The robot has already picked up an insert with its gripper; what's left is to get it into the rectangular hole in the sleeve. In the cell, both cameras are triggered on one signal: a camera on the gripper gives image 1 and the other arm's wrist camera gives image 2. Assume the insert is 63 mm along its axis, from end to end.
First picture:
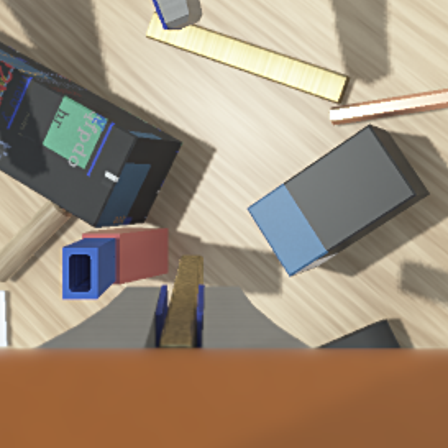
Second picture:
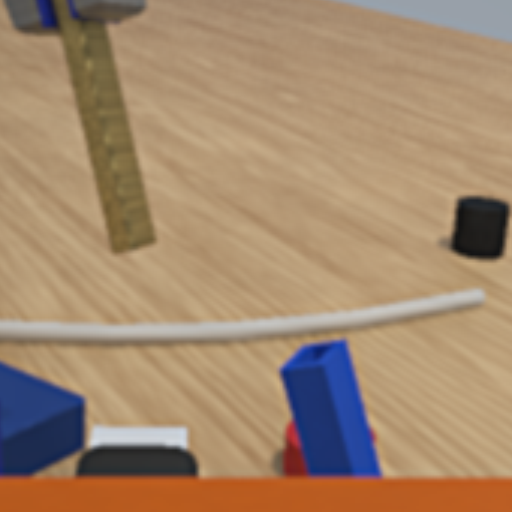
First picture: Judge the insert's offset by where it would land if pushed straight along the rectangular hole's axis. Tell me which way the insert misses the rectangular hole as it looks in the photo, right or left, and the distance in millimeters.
Right, 26.0 millimeters

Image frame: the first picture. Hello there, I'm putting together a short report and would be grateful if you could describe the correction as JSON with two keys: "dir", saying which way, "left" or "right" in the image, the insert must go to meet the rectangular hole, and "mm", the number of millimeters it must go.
{"dir": "left", "mm": 26.0}

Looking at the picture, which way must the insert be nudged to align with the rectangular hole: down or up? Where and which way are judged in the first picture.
Down

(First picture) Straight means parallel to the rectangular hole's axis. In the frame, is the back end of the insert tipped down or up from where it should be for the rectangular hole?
down

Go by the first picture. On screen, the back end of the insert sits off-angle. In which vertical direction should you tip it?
Up

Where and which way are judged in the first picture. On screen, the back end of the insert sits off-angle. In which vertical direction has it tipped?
Down
